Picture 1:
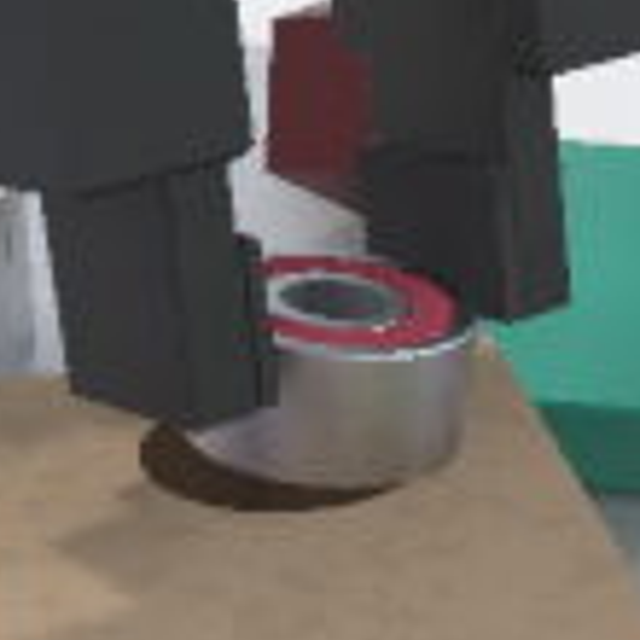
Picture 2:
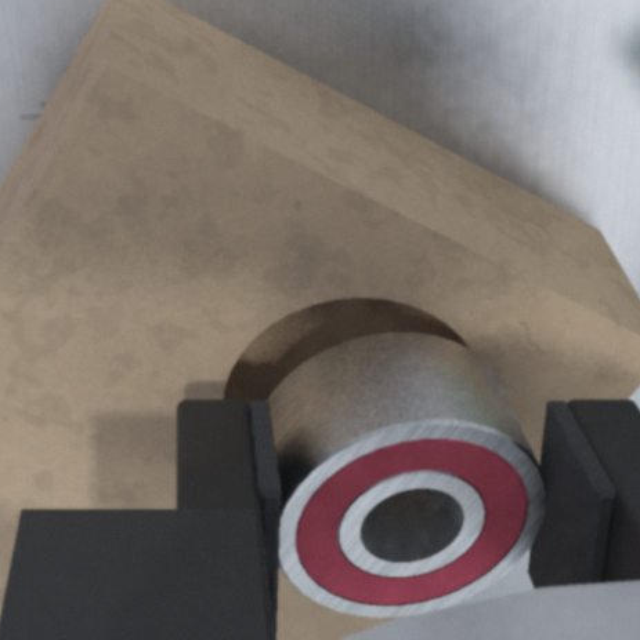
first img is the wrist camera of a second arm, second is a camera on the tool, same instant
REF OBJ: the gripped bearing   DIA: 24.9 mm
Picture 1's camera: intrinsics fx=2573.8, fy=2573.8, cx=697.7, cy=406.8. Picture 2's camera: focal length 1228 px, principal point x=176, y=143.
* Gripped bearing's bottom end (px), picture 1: x=322, y=425
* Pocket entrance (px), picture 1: x=287, y=446
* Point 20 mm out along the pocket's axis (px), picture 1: x=279, y=231
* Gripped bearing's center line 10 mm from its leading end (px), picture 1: x=332, y=319
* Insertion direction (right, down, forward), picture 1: [-0.03, 0.91, 0.41]
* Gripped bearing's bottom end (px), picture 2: x=379, y=432
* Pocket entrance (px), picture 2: x=353, y=406
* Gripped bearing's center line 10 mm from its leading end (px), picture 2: x=406, y=510
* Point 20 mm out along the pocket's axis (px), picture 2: x=382, y=560
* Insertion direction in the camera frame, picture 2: [0.00, -0.45, 0.89]
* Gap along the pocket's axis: 2 mm
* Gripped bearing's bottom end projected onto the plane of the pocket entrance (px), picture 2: x=377, y=420
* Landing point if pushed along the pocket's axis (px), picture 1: x=322, y=444

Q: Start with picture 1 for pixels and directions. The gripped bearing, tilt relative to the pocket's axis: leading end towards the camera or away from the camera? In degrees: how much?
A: Towards, 0.9 deg

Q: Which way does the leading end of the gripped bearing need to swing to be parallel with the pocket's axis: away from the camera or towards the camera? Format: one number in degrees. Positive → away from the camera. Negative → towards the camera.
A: 0.9

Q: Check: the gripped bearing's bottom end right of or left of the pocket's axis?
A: Right

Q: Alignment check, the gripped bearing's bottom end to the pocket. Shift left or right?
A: Left

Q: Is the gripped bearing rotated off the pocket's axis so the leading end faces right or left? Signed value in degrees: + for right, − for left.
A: -6.9

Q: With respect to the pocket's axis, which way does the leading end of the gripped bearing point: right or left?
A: Left
